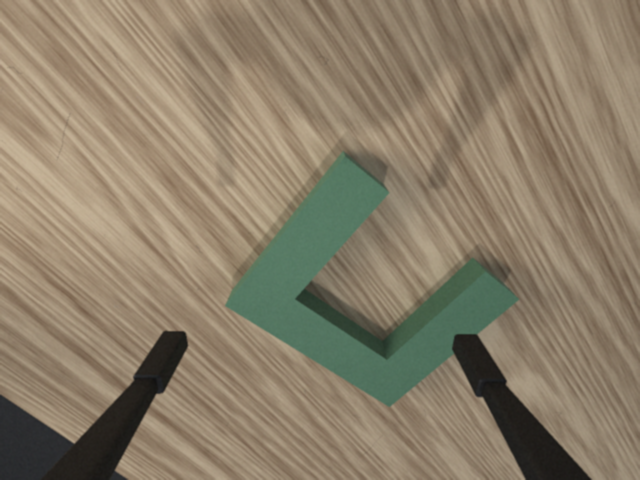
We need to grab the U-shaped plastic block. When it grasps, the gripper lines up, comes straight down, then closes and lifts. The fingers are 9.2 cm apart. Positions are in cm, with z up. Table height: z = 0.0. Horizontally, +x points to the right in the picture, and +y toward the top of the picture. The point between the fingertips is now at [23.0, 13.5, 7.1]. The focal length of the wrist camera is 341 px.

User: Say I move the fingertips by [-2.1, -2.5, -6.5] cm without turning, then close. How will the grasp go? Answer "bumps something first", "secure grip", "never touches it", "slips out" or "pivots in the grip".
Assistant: secure grip

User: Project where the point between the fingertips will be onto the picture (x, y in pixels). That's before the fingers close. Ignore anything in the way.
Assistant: [283, 298]
